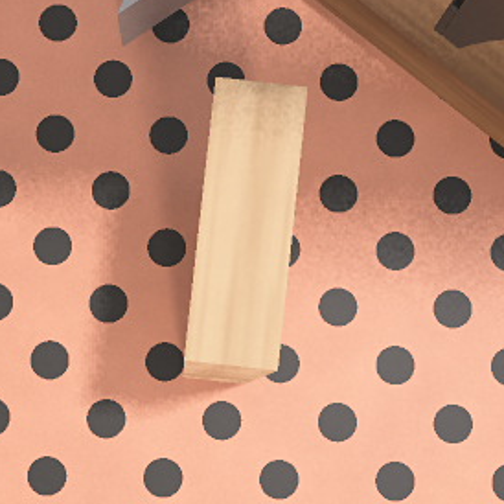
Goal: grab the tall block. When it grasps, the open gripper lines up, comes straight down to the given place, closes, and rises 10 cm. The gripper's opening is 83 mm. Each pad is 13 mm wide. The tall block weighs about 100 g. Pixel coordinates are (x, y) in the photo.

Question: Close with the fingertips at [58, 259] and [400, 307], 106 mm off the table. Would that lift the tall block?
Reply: Yes
